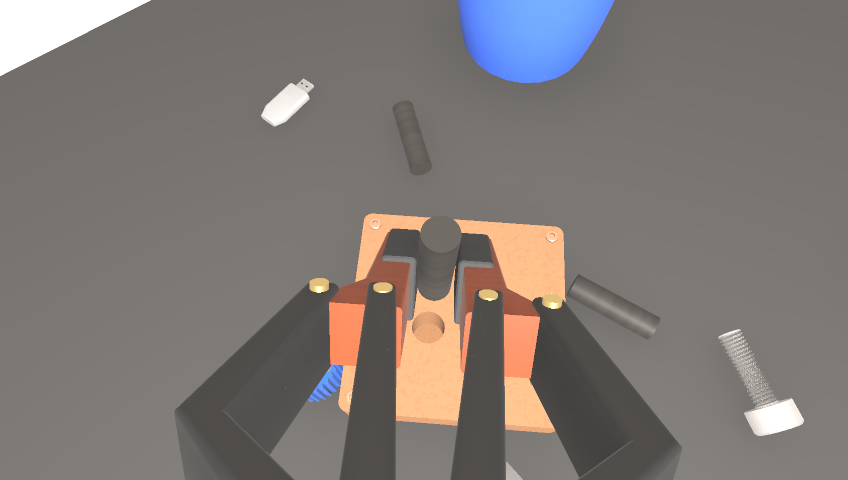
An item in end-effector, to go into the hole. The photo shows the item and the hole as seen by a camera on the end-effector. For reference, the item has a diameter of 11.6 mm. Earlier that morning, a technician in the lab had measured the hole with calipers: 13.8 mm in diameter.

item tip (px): [434, 285]
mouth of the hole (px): [428, 327]
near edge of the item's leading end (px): [433, 300]
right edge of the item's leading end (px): [450, 285]
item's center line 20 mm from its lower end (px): [437, 261]
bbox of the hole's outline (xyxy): [412, 311, 444, 343]
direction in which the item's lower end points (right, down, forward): [-0.04, 0.42, 0.90]
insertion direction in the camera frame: [0.00, 0.40, 0.92]
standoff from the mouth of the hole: 42.6 mm
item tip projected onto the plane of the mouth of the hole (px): [432, 319]

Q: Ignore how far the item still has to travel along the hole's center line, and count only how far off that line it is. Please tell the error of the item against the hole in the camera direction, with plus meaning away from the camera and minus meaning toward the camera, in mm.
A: +3.6 mm

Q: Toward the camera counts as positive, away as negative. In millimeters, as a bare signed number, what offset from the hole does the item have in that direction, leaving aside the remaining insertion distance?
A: -3.6

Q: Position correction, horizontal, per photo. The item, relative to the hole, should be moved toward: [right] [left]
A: Left

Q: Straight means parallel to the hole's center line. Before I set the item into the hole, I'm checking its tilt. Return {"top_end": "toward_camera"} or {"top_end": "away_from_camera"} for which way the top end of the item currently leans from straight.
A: {"top_end": "away_from_camera"}

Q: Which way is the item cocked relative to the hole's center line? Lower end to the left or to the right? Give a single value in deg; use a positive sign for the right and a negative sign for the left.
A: -2
